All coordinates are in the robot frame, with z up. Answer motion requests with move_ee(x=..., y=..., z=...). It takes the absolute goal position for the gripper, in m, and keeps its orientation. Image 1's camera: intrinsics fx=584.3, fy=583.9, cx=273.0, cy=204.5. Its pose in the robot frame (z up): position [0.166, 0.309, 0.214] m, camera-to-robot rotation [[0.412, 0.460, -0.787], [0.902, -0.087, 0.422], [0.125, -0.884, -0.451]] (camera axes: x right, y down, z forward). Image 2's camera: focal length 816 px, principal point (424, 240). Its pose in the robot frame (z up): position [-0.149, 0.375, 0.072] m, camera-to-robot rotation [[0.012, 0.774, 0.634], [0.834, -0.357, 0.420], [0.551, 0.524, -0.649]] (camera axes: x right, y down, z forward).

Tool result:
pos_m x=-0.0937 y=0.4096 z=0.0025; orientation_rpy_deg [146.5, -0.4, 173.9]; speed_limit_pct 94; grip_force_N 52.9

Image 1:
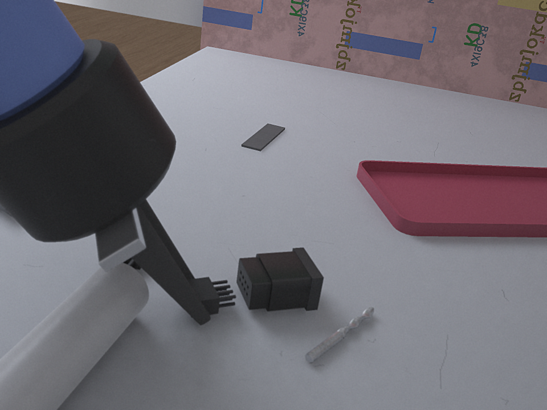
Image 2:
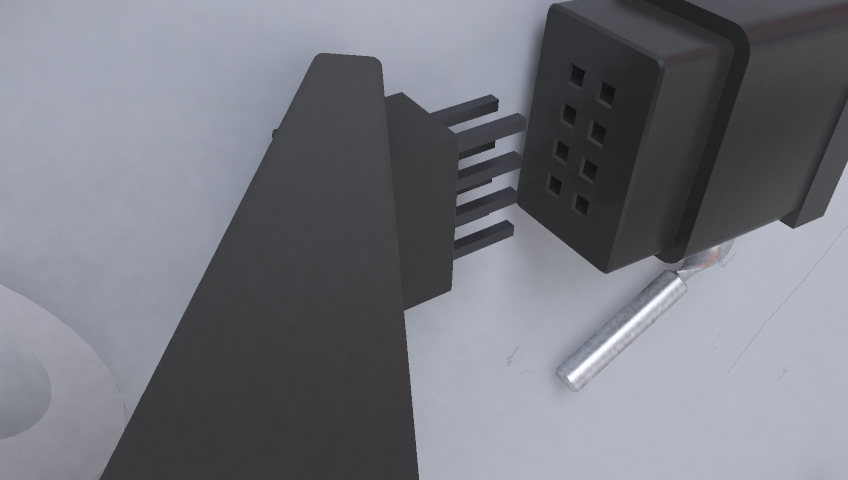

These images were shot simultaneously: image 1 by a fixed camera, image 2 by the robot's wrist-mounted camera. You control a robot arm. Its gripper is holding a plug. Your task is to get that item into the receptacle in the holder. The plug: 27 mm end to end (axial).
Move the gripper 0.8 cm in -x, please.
move_ee(x=-0.1017, y=0.4096, z=0.0025)
